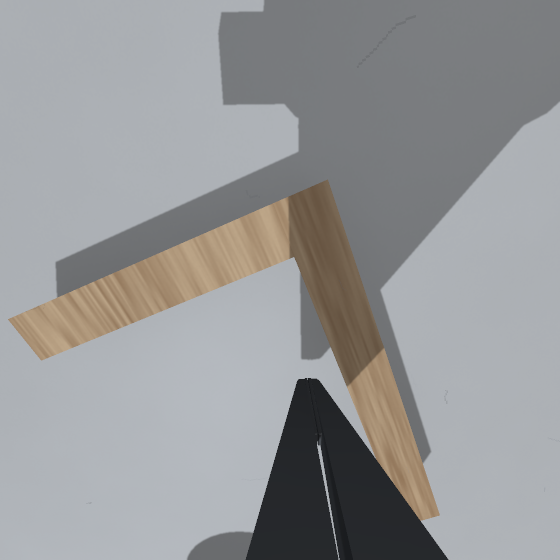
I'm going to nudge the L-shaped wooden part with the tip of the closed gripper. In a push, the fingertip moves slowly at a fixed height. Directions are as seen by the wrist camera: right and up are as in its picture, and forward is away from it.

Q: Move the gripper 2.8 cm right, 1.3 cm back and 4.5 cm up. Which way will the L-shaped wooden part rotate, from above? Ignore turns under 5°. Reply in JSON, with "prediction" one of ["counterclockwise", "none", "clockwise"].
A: {"prediction": "counterclockwise"}

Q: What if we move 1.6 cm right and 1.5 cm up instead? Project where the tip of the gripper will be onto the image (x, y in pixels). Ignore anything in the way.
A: [350, 340]
